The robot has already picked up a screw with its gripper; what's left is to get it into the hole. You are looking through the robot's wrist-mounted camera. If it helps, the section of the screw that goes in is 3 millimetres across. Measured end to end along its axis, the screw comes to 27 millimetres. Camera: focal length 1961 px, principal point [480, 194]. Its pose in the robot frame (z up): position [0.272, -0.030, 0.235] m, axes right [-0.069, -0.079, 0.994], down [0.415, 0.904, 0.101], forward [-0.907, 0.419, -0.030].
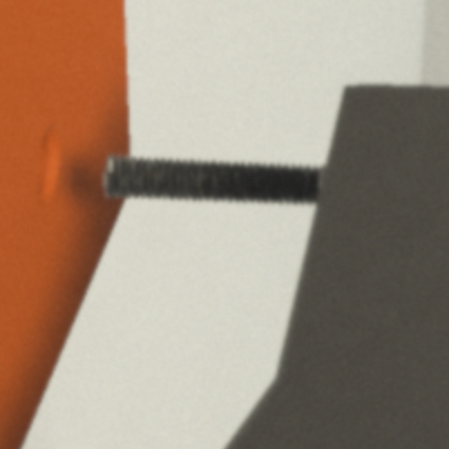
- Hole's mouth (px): [48, 165]
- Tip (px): [107, 176]
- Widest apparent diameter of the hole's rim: 64 px
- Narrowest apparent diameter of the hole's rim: 16 px
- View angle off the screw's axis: 79°
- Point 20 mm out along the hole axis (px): [347, 195]
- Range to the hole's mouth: 13.3 cm
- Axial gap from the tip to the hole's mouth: 3.5 mm
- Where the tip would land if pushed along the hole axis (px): [56, 171]
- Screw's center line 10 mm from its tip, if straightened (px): [254, 191]
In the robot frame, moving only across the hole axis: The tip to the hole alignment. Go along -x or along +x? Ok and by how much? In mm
1.9 mm +x
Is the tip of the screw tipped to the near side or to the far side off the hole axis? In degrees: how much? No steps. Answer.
1° to the near side
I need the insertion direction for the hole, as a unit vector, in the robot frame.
[0.00, 0.00, -1.00]
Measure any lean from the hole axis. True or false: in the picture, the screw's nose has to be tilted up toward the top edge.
True
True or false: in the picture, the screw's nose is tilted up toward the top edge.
False
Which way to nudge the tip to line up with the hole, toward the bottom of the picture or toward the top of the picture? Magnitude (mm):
0.3 mm up
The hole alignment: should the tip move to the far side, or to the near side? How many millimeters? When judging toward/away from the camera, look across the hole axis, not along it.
2.3 mm to the near side
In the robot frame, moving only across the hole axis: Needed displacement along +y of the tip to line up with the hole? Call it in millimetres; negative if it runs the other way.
-1.3
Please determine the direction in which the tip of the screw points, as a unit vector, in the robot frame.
[0.04, 0.04, -1.00]
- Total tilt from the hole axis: 4°
